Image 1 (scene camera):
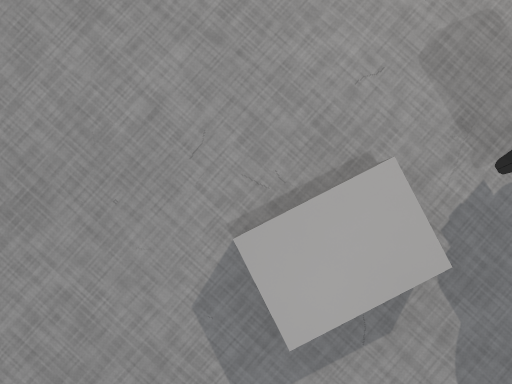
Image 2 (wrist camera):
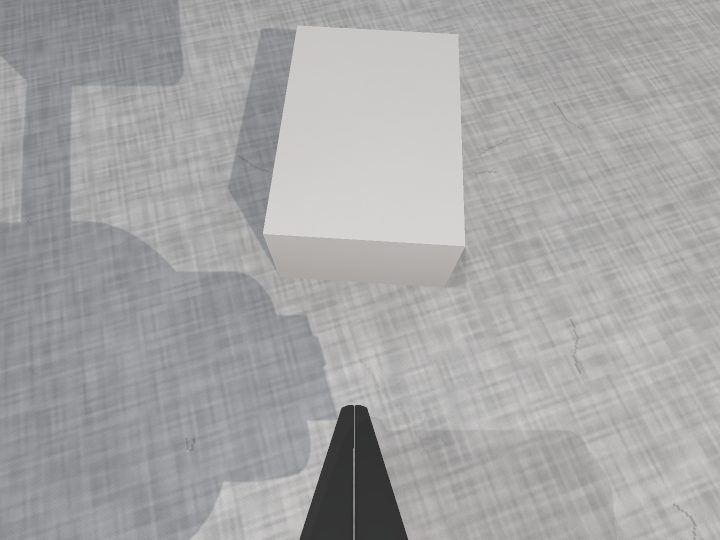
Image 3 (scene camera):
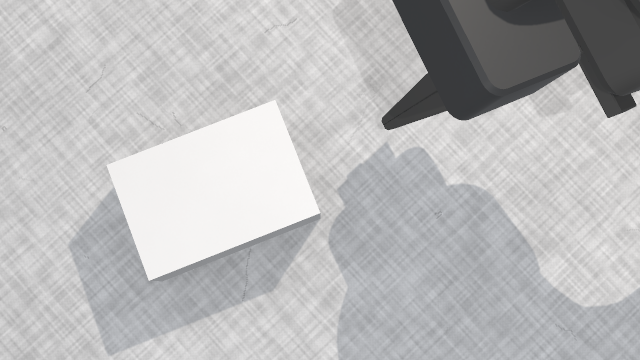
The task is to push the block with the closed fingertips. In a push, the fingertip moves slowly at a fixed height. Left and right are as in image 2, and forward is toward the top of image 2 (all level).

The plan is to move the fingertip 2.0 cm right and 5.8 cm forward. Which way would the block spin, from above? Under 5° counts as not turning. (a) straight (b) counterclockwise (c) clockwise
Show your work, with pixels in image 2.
The push goes from (354, 412) to (417, 219).
In image 2, it goes mostly up.
The center of mass is at (369, 154). Projected to the push's height, it's at (370, 146).
The push's line passes right of the center of mass.
Pushing up, right of the center of mass, turns it counterclockwise.
Answer: b
